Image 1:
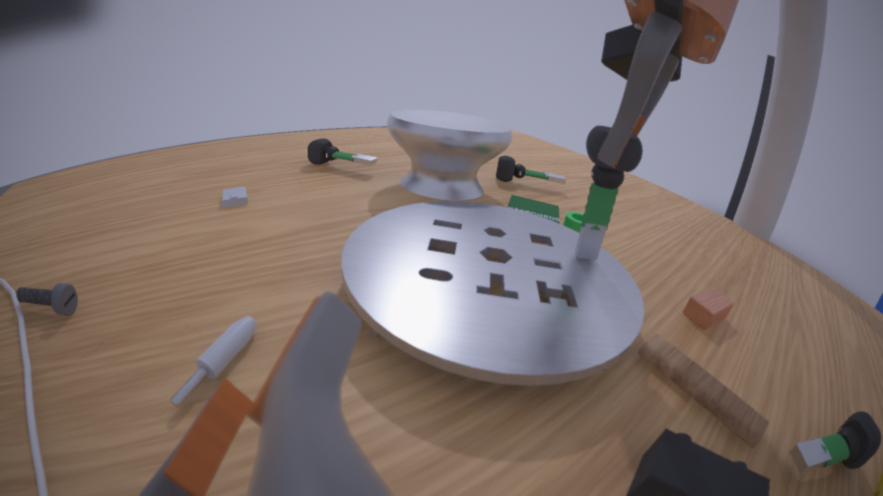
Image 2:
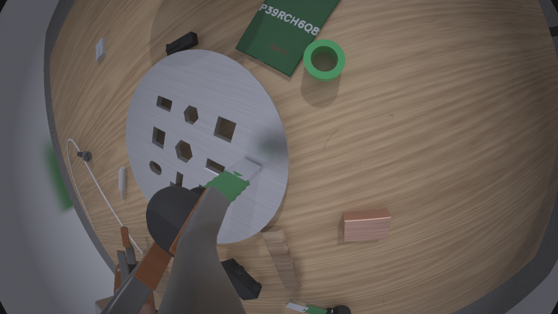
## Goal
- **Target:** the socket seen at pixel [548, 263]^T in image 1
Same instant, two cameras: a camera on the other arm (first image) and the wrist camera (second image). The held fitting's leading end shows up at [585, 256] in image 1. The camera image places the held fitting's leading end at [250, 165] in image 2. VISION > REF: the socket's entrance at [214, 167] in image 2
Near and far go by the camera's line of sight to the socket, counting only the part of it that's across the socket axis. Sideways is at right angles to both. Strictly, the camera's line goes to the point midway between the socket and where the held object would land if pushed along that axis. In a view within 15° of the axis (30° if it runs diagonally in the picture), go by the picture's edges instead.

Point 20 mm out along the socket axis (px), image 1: [558, 227]
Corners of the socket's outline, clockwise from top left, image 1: [534, 257], [559, 262], [562, 269], [535, 264]
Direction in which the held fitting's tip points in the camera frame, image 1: [-0.06, 0.85, 0.52]
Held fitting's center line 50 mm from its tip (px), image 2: [198, 210]
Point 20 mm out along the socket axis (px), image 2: [196, 178]
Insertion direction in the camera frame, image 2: [0.21, -0.27, 0.94]
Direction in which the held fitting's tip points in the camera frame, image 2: [0.29, -0.31, 0.91]
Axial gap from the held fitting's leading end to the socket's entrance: 1.2 mm
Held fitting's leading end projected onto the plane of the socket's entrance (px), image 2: [251, 164]
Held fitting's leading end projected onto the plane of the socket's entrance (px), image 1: [584, 258]
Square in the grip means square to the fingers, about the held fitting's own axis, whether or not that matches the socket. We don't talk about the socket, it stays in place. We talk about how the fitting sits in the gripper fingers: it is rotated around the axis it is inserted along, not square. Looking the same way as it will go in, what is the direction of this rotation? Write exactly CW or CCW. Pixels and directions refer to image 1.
CCW
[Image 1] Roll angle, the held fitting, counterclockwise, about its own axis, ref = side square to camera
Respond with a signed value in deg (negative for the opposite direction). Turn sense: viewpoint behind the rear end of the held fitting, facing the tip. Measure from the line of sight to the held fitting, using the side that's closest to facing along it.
20
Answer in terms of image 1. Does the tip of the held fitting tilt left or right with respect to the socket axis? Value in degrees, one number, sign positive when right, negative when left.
2
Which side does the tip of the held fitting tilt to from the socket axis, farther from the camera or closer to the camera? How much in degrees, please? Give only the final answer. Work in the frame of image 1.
Farther, 4°
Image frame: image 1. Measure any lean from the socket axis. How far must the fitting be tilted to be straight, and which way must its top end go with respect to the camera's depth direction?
4 degrees, top end away from the camera
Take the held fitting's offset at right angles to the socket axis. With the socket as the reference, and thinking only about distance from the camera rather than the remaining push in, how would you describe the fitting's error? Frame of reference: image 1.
Further from the camera than the target
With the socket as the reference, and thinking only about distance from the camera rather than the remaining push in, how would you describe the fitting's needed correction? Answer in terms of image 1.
Closer to the camera
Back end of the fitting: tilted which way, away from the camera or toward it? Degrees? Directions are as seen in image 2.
Away from the camera, 5°
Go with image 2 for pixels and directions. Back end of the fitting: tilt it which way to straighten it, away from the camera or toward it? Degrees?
Toward the camera, 5°
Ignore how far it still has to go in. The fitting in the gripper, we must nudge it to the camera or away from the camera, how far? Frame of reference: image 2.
Away from the camera, 23.2 mm.
